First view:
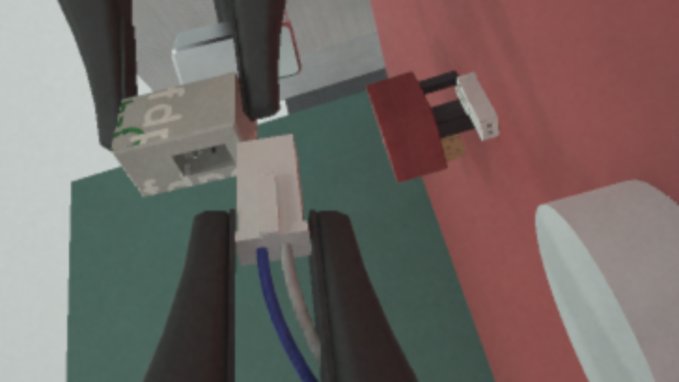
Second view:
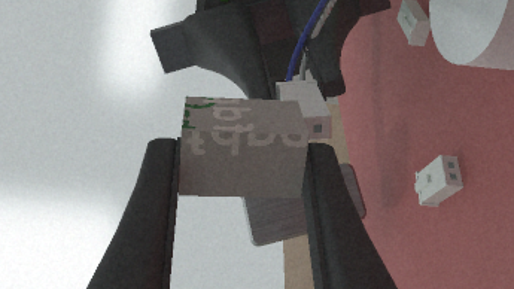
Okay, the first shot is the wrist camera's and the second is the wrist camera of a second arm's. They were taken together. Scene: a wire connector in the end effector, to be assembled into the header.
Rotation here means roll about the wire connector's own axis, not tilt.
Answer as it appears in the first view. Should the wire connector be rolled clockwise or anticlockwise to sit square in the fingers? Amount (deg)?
13 deg clockwise

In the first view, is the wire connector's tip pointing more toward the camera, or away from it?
Away

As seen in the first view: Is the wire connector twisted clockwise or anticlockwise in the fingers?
Anticlockwise
